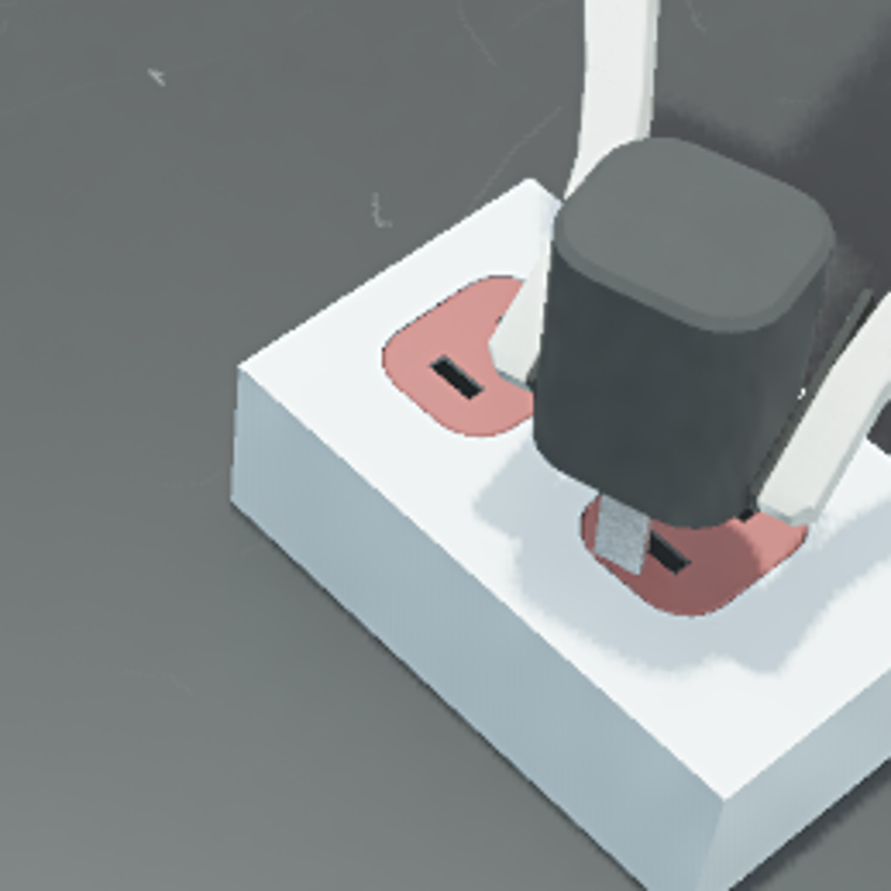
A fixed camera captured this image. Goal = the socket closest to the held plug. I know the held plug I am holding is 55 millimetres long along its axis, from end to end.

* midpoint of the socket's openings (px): (694, 523)
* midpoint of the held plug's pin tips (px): (644, 528)
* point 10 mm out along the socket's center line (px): (707, 475)
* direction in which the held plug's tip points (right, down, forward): [0.06, 0.67, 0.74]
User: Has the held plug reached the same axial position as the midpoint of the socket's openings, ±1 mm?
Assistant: no
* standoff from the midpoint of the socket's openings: 5.7 mm
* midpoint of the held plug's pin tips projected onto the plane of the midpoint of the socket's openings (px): (637, 555)
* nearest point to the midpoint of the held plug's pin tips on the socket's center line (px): (701, 496)
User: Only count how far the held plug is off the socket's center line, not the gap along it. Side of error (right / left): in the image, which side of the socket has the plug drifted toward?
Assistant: Left
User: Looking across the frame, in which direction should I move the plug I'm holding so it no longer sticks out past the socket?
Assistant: To the right.
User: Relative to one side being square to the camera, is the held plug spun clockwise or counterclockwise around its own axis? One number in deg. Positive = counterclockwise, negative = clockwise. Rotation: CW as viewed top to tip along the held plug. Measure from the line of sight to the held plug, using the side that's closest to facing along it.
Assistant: -22.0
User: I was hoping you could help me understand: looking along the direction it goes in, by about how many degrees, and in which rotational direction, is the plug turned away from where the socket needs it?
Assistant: 14.2° counterclockwise
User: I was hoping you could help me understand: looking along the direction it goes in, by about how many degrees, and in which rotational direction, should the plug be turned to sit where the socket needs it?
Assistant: 14.2° clockwise
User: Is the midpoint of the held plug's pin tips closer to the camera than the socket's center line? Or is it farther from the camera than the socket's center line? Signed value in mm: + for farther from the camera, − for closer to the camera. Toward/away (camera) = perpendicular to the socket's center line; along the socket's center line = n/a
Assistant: -7.2
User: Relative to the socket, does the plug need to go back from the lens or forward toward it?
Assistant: Back from the lens, 7.2 mm.
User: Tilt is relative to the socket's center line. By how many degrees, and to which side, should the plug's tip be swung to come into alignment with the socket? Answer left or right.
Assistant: 2.7 degrees, left
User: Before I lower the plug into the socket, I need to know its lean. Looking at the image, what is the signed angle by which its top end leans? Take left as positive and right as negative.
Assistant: 2.7°
